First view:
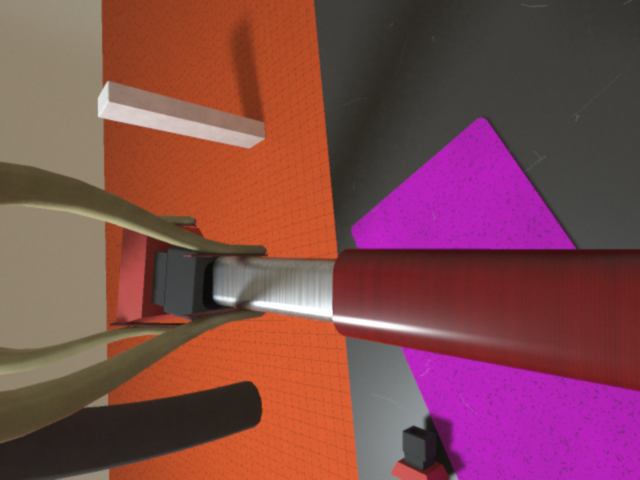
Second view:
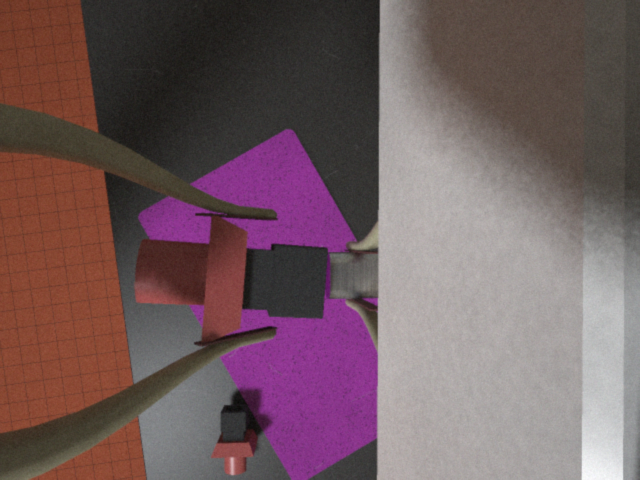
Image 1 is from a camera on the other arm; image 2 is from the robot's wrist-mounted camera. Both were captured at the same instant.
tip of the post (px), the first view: (226, 280)
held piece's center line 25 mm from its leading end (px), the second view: (258, 277)

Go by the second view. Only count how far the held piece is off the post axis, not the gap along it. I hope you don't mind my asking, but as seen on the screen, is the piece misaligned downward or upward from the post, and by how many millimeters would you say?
Downward, 2.2 mm

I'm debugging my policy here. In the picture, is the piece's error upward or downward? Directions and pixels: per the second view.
Downward
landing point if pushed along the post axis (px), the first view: (221, 285)
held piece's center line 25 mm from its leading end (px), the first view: (181, 277)

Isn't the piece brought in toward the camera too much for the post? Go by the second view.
Yes

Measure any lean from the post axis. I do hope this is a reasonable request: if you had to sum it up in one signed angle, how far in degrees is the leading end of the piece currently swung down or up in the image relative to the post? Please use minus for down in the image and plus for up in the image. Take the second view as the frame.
-4°
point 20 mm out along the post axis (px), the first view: (198, 277)
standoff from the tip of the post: 3.3 mm
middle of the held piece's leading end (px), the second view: (320, 280)

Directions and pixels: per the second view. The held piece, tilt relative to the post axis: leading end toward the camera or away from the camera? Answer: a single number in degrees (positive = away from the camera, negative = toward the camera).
2

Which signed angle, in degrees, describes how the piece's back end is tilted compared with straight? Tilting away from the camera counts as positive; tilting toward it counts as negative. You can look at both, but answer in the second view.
-2°
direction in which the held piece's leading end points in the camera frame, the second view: [0.98, 0.08, 0.19]
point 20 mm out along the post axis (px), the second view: (278, 275)
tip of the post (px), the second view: (327, 275)

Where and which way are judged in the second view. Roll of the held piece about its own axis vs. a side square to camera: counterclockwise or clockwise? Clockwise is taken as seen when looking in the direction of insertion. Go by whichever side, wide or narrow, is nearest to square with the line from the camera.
clockwise
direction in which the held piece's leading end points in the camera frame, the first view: [0.78, 0.06, -0.63]
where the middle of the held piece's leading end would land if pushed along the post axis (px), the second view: (328, 280)
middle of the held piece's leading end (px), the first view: (216, 285)

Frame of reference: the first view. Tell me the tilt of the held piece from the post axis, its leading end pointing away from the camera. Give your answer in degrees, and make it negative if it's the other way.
2

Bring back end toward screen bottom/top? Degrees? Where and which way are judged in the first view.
Toward screen bottom, 4°
